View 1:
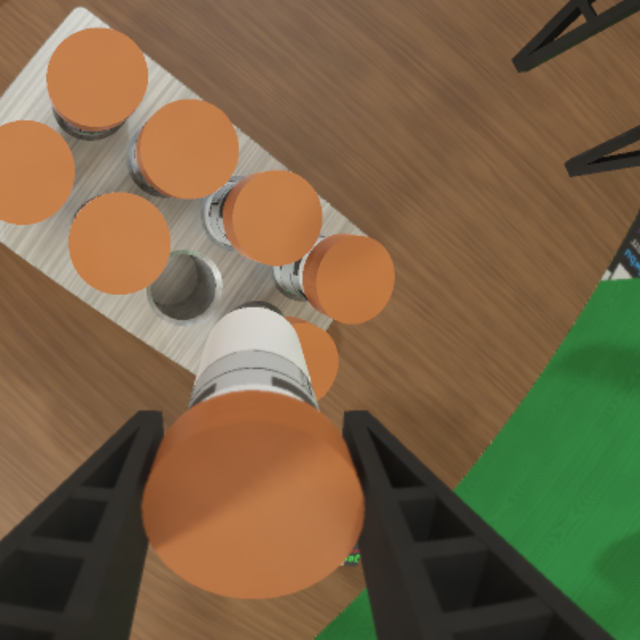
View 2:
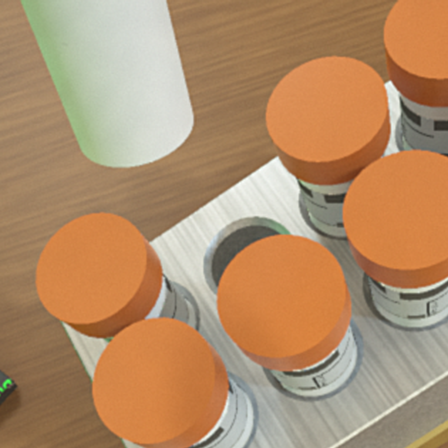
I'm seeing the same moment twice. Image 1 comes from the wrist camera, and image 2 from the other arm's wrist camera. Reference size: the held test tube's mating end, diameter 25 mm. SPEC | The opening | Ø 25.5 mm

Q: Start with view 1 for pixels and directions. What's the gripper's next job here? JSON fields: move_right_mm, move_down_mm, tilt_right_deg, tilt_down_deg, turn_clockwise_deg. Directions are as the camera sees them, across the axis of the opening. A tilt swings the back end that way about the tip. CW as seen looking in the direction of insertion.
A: {"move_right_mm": -3.5, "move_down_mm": -6.2, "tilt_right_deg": 18, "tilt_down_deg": -1, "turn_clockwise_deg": 0}
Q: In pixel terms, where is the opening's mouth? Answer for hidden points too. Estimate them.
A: (184, 288)
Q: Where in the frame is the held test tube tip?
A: (253, 352)
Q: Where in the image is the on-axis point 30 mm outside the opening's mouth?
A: (203, 302)
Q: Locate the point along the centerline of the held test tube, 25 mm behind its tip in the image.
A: (253, 385)
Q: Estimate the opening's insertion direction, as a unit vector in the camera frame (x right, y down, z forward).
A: [-0.32, -0.07, 0.95]
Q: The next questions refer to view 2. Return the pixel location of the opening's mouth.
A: (249, 260)
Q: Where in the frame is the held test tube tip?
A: (137, 131)
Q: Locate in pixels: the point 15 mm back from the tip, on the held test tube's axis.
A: (117, 69)
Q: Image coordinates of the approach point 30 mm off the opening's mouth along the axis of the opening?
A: (222, 213)
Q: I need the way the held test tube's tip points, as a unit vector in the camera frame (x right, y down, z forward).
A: [0.14, 0.59, 0.80]
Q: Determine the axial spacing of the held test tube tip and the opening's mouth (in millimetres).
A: 70.6
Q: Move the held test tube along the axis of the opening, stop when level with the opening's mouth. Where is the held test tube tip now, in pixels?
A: (227, 265)
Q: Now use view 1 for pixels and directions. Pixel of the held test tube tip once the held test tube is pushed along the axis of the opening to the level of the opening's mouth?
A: (194, 304)
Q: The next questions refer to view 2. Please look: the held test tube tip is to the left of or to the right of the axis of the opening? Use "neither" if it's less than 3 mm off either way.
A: left
